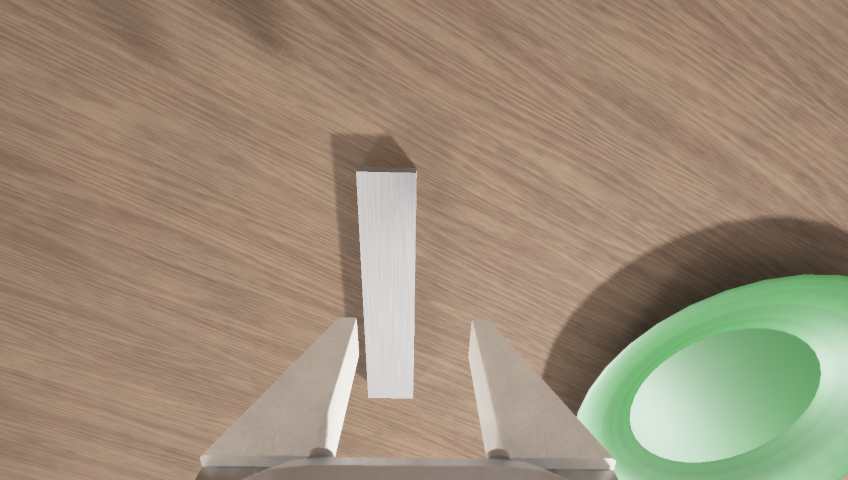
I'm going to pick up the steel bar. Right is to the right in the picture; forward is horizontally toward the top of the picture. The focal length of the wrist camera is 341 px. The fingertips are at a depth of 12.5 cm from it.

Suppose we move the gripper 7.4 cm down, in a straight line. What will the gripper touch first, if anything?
The steel bar

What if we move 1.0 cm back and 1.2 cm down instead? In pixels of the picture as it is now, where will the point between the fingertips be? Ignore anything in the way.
(414, 337)

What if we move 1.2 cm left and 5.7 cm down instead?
(392, 265)
